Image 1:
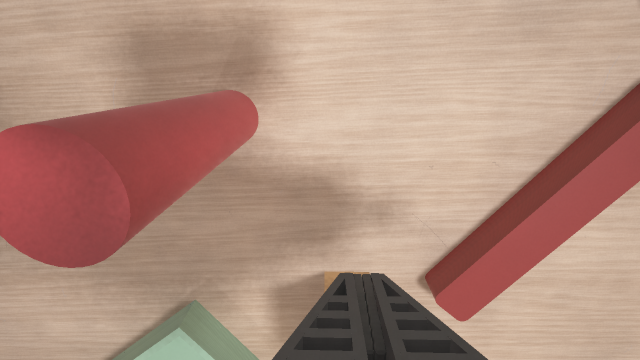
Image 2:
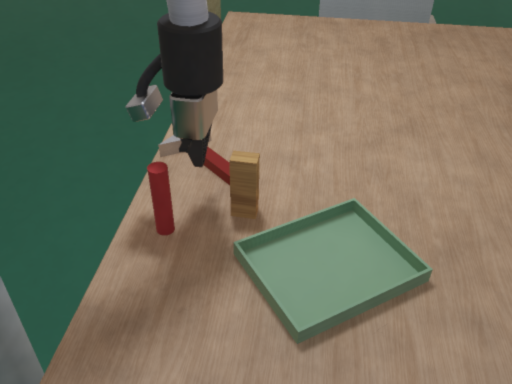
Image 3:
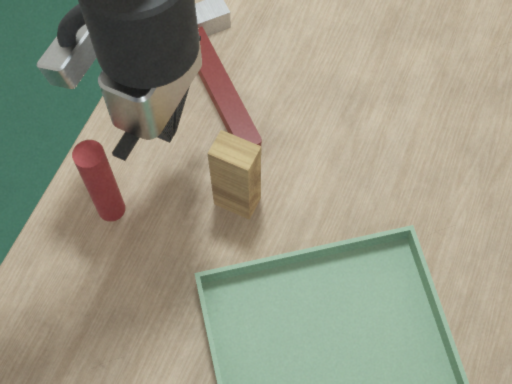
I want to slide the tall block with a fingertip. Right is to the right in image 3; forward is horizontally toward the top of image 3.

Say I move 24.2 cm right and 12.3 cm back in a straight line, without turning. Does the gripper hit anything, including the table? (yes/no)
yes
